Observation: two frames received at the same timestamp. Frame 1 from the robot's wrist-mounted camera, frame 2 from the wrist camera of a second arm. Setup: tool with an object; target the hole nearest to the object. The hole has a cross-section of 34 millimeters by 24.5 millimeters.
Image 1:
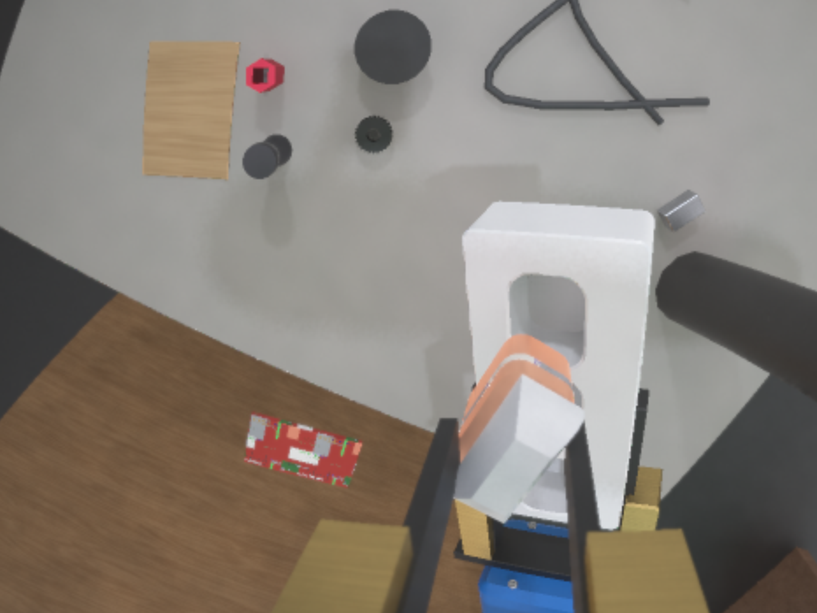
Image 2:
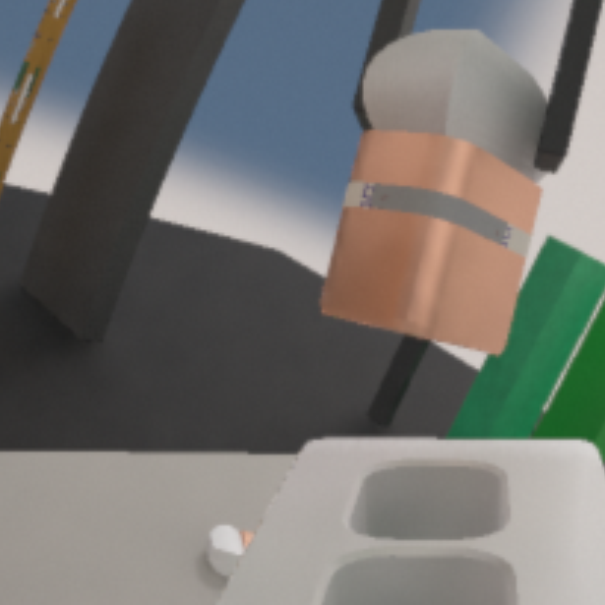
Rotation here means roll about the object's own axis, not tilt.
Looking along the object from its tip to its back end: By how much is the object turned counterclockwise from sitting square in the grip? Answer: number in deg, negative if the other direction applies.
+32
